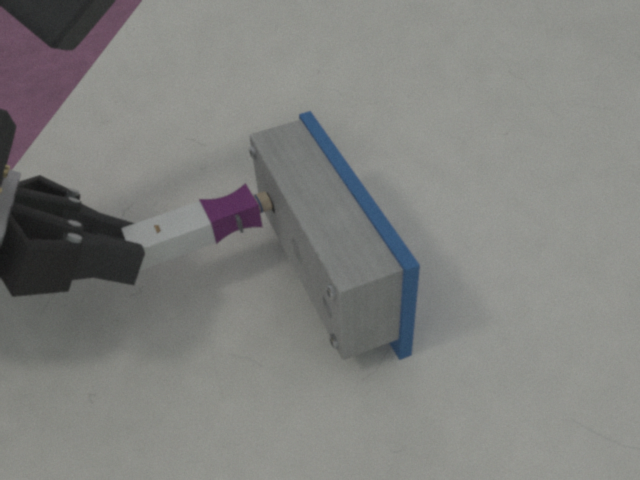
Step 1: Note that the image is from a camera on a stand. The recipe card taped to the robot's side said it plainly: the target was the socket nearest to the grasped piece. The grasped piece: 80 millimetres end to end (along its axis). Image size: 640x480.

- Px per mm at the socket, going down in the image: 2.4
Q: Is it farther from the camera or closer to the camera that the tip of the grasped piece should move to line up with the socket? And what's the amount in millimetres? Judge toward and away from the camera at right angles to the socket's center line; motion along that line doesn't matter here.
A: Hard to tell from this view: somewhere between 3.0 mm farther and 13.0 mm farther. A closer look or another angle would help.
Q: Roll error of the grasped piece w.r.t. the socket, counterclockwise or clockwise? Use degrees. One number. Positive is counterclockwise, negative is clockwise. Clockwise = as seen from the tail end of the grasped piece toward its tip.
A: 1
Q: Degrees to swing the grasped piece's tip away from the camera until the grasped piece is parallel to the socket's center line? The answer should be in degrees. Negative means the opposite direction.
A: -1
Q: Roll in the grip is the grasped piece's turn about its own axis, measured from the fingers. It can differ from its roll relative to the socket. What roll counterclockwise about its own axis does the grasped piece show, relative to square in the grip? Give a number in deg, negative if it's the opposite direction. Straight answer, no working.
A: -24
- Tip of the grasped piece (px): (268, 200)
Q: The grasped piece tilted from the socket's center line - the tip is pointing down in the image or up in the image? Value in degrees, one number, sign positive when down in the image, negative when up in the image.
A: -2
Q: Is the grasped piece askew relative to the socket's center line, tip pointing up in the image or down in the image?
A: Up
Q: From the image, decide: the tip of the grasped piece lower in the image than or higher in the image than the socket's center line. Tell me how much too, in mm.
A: 1.4 mm higher
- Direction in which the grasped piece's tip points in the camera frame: [0.91, -0.35, 0.25]
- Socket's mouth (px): (270, 202)
